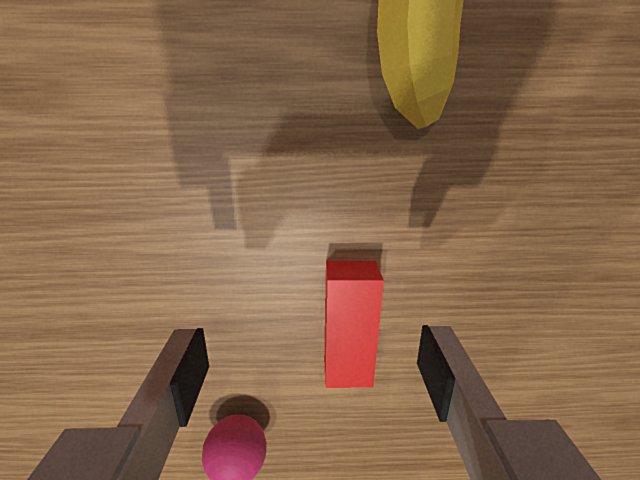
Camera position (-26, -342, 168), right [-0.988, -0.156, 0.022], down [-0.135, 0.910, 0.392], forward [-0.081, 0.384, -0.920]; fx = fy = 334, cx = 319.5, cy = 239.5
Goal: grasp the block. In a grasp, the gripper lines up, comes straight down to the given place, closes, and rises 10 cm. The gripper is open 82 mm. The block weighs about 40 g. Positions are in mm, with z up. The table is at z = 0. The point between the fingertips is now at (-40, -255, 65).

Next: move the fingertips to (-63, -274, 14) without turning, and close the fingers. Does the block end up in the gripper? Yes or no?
No

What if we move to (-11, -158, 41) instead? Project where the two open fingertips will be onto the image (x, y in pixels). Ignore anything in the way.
(163, 449) and (310, 446)

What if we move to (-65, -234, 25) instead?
(276, 330) and (431, 328)

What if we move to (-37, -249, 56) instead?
(207, 342) and (403, 339)

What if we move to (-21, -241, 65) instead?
(158, 370) and (365, 367)
